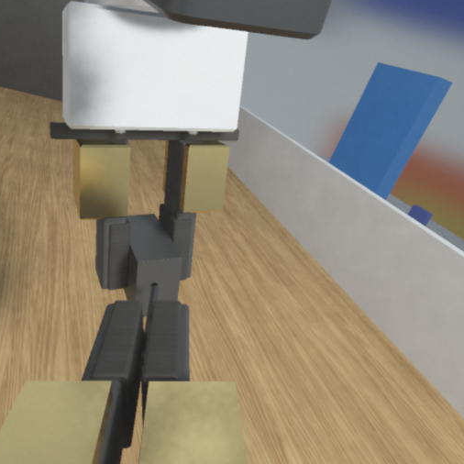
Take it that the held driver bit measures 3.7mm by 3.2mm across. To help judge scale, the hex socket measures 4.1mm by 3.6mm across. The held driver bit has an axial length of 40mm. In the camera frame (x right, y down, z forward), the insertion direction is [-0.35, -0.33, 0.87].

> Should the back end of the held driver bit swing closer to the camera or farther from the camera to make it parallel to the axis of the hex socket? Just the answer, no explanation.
farther
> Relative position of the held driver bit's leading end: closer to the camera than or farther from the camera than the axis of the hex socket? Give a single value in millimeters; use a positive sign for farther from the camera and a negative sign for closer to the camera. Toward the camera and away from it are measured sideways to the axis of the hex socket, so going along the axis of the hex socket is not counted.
-7
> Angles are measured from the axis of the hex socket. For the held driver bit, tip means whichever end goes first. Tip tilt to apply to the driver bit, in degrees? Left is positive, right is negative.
+18°
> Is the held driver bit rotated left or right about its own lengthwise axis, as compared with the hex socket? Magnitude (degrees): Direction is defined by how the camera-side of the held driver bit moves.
Can't tell exactly from this view: probably between 4 degrees left and 33 degrees right. I'd look again from closer, or from another side.
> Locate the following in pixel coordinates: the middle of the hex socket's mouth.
(153, 286)
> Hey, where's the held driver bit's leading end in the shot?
(155, 288)
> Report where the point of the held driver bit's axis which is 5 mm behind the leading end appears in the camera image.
(154, 295)
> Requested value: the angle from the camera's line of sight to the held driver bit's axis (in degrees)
32
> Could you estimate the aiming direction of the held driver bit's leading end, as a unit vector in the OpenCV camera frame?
[0.01, -0.25, 0.97]
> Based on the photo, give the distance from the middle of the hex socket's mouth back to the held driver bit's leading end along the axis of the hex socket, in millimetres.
10
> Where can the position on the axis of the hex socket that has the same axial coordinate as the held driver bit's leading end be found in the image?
(159, 299)
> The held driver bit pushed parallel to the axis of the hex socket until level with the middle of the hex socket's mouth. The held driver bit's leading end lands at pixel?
(149, 275)
